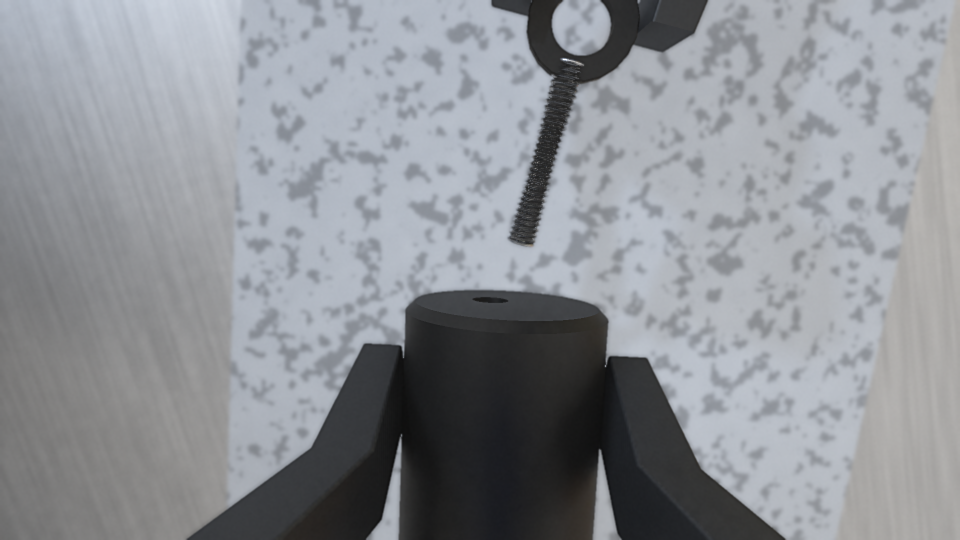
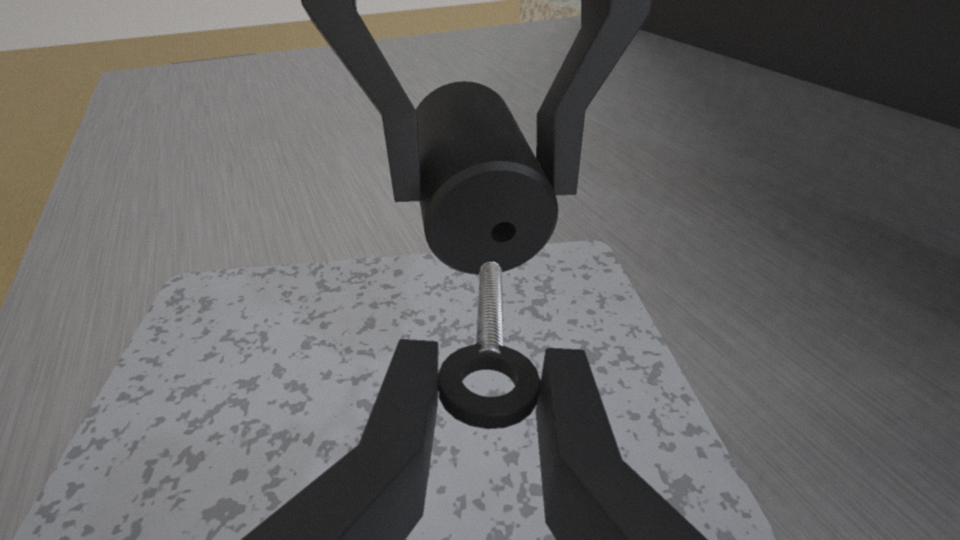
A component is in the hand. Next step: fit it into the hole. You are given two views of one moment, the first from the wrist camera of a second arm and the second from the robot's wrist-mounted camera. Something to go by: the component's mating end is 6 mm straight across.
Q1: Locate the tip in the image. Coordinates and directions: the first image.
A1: [520, 243]
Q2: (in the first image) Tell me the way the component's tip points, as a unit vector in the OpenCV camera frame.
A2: [-0.25, 0.94, 0.23]
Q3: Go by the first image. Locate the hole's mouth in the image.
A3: [490, 299]
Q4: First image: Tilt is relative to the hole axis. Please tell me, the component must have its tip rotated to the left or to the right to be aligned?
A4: To the right.
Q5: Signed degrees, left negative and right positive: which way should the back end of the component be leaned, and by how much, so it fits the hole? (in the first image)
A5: -12°
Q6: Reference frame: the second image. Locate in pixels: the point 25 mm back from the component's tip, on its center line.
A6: [489, 330]
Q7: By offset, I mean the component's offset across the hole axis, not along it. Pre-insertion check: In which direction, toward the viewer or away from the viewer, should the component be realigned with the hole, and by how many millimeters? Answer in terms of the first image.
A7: Toward the viewer, 4.3 mm
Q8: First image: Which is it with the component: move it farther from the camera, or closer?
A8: Move it closer to the camera, 4.3 mm.
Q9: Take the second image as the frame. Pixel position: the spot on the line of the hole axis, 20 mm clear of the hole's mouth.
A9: [520, 279]
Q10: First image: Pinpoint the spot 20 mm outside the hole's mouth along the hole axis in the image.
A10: [495, 195]
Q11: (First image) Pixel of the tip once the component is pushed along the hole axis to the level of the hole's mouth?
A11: [517, 298]
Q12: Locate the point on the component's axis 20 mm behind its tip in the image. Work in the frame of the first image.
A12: [548, 142]
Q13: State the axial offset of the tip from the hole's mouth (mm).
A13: 11.0
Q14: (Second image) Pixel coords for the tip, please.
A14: [490, 270]
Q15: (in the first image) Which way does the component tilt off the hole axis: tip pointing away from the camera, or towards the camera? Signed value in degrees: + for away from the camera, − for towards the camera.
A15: 8
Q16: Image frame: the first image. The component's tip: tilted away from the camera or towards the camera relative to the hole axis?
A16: away
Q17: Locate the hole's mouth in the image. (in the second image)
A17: [503, 232]
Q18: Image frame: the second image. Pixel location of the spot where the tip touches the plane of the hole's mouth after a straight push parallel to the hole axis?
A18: [483, 245]
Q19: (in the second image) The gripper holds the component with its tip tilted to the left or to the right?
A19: The tip is tilted to the right.
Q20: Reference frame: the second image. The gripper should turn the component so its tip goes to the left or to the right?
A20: So the tip goes to the left.
